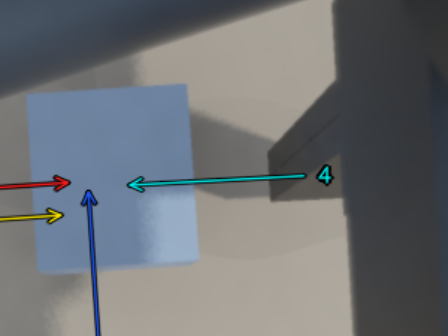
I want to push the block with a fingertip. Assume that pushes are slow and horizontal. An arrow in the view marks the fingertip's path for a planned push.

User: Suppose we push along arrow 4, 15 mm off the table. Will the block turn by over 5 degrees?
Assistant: No.
